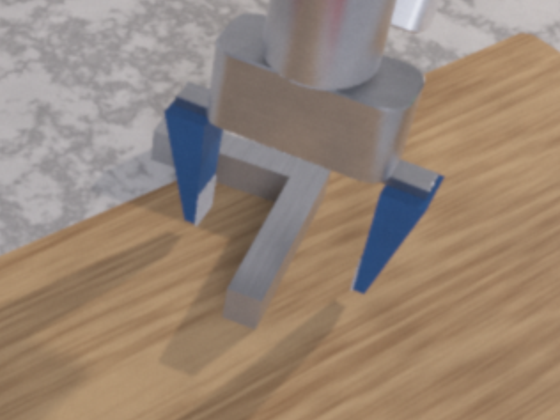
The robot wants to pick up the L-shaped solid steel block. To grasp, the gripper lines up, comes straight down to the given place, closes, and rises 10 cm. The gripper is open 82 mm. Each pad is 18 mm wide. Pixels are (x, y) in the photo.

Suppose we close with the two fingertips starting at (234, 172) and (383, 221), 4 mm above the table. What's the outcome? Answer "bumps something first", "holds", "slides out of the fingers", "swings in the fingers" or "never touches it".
bumps something first
